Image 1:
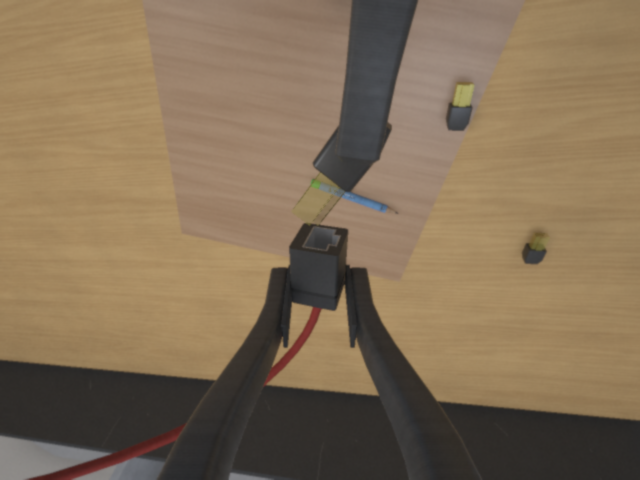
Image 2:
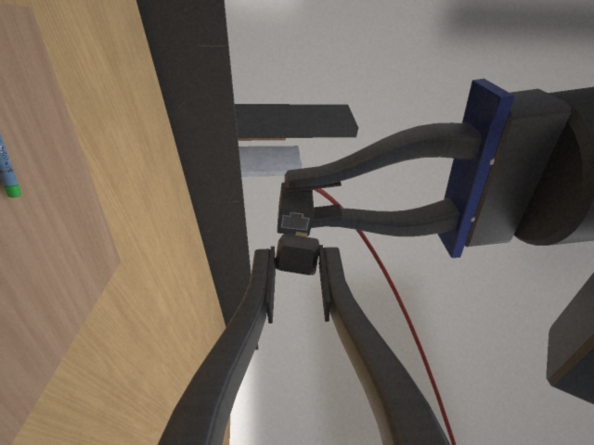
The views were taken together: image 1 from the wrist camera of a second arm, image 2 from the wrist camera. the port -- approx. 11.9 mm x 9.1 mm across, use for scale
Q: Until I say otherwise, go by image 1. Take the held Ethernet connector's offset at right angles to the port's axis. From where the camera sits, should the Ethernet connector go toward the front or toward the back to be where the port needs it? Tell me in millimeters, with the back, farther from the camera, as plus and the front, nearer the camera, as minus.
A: +1.8 mm
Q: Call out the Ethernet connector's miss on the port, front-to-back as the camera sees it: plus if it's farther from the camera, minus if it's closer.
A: -1.8 mm
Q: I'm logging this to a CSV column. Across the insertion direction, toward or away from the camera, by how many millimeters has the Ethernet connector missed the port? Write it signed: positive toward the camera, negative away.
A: 1.8
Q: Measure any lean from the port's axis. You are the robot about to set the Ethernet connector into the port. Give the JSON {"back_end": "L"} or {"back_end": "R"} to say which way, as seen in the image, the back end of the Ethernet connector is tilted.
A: {"back_end": "R"}
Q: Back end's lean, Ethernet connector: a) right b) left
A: a
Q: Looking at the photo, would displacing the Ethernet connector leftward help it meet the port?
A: No
